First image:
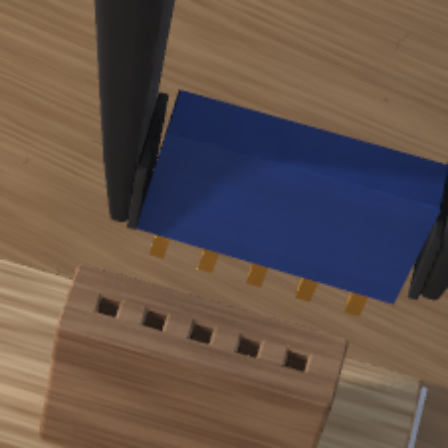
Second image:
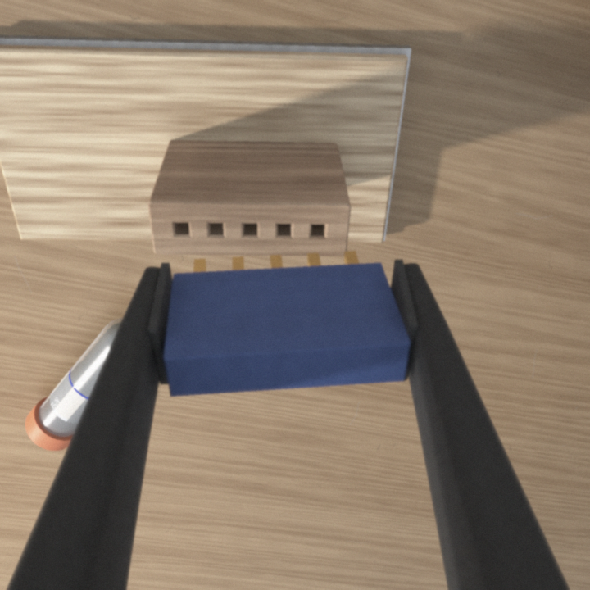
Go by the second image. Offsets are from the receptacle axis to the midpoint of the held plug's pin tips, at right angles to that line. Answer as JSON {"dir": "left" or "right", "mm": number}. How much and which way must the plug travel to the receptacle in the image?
{"dir": "left", "mm": 5.8}

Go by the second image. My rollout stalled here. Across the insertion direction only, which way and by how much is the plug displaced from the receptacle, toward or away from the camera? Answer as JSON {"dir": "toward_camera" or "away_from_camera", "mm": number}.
{"dir": "toward_camera", "mm": 2.0}

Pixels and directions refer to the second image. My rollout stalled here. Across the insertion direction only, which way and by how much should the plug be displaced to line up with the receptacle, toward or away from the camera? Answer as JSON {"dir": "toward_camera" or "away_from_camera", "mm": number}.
{"dir": "away_from_camera", "mm": 2.0}

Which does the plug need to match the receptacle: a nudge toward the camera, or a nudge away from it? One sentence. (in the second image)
It needs a nudge away from the camera.

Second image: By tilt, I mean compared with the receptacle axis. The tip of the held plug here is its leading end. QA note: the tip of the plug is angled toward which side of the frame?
Left

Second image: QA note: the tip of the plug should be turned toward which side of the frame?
Right

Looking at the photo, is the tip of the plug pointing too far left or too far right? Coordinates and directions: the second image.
It's pointing too far left.

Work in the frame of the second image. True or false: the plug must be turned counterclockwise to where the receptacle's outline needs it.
False
